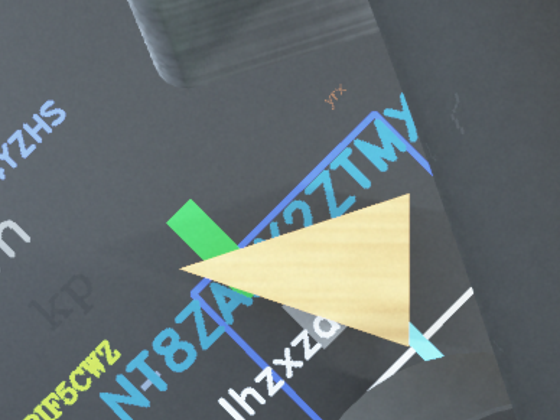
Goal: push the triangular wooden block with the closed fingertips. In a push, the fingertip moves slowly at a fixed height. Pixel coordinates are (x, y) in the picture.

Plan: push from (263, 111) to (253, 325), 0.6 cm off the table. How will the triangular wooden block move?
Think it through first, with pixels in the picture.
In the picture, it goes mostly down.
The center of mass is at (328, 269).
The push's line passes left of the center of mass.
Pushing down, left of the center of mass, turns it counterclockwise.
Answer: It slides, and turns counterclockwise by about 55° (seen from above).
